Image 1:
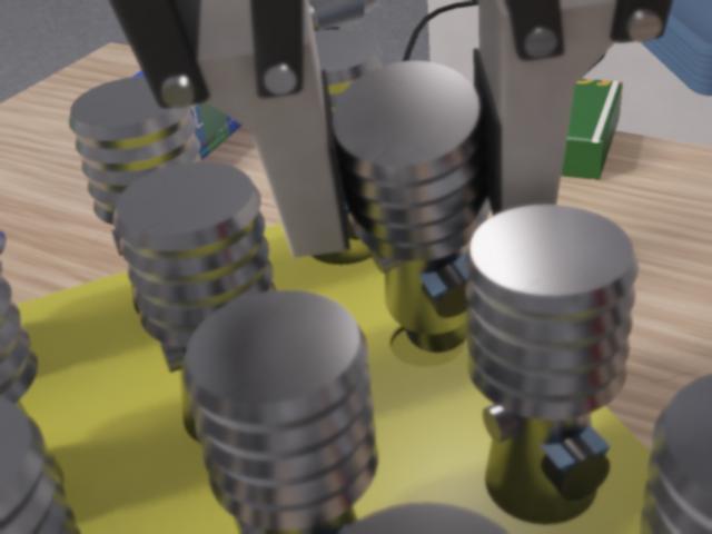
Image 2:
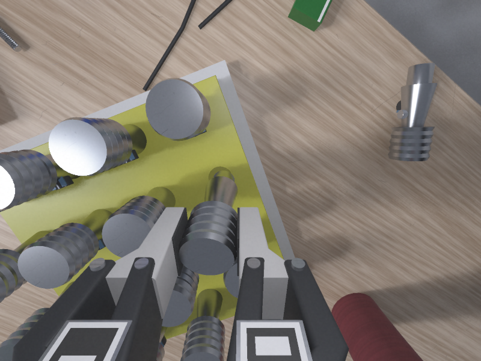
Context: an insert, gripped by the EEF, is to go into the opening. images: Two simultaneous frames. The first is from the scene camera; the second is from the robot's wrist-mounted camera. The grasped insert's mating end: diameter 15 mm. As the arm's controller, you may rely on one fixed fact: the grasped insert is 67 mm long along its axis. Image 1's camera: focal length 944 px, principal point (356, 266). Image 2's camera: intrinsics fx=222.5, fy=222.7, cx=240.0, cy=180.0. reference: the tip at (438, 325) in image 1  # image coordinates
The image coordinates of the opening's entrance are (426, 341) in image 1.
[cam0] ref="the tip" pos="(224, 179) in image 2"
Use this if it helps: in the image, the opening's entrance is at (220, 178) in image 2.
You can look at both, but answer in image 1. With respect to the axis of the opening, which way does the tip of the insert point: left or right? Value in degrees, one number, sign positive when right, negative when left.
4
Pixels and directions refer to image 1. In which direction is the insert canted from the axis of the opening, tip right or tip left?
right
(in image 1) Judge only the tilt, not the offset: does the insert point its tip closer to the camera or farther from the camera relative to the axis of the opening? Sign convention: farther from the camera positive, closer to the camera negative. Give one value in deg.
18
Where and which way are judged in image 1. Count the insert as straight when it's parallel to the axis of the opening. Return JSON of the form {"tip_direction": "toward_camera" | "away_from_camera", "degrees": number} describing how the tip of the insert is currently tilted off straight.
{"tip_direction": "away_from_camera", "degrees": 18}
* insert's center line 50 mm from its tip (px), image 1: (415, 177)
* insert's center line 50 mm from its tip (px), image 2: (212, 230)
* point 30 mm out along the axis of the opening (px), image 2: (218, 190)
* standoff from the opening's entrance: 4 mm
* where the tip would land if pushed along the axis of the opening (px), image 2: (224, 178)
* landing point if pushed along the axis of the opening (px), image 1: (438, 339)
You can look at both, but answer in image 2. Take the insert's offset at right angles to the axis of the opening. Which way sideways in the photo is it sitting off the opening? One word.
right
